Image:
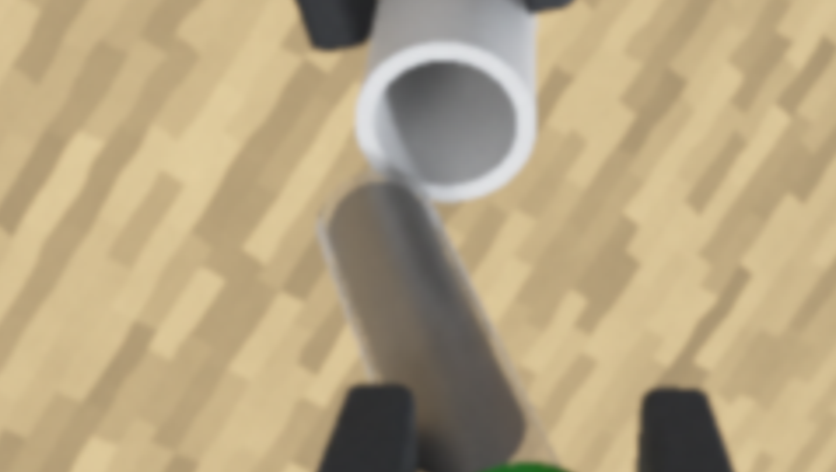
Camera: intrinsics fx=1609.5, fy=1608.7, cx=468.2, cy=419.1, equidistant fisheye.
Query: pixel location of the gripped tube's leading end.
(373, 216)
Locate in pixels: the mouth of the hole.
(445, 124)
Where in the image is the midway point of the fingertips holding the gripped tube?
(526, 469)
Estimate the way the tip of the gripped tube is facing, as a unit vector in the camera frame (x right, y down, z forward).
[-0.26, -0.60, 0.76]
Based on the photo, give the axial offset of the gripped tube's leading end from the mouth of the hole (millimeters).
2.0
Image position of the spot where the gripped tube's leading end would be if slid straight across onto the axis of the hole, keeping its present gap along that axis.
(444, 135)
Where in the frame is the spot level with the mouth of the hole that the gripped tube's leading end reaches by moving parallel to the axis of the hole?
(375, 204)
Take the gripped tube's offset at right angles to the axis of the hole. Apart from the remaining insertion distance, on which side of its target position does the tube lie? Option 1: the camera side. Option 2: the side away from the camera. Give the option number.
2
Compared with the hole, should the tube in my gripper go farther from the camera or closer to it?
It should go closer to the camera.
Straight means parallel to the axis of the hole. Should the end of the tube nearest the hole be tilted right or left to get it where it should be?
right
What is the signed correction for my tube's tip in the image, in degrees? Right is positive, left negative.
17°
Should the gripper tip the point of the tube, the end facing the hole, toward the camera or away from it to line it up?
Toward the camera
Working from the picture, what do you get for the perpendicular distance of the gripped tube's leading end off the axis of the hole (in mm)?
10.0
